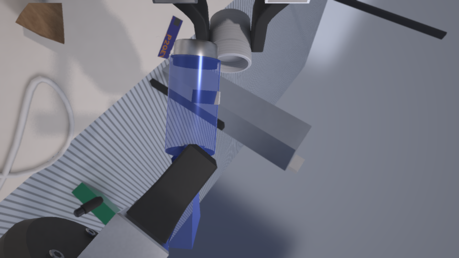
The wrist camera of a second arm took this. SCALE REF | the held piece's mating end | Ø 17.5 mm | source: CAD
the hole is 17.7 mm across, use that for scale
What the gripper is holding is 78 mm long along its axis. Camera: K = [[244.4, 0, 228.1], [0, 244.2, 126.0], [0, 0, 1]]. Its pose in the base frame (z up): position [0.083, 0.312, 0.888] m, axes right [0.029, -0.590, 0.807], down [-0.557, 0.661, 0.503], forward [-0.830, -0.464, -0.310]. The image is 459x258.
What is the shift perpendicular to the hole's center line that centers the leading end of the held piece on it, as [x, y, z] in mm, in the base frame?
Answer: [-21.8, -15.4, 6.3]
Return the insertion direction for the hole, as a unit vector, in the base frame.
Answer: [0.37, -0.74, -0.56]
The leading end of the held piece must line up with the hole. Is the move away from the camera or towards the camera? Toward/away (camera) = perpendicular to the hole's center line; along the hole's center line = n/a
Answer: away
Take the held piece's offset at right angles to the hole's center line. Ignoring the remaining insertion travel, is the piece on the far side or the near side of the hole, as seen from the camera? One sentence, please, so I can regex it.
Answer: It is on the near side.
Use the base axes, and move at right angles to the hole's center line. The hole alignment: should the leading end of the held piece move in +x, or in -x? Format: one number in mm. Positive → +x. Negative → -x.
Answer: -21.8
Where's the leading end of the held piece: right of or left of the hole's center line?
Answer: left
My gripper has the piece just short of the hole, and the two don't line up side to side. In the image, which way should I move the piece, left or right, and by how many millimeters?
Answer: Right, 14.9 mm
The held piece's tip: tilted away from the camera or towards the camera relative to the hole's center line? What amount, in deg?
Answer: 20° towards
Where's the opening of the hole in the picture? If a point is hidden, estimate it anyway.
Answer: (230, 64)
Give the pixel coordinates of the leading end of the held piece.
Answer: (196, 43)
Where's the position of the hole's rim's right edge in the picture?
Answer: (248, 64)
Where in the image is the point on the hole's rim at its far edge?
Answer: (229, 72)
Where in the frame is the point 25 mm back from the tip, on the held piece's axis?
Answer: (192, 106)
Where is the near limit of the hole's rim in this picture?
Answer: (231, 55)
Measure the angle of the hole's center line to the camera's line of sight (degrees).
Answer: 63
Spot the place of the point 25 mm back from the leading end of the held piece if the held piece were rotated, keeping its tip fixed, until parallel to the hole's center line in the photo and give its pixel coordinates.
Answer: (195, 104)
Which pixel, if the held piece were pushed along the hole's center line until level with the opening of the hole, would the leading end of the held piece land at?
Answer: (196, 37)
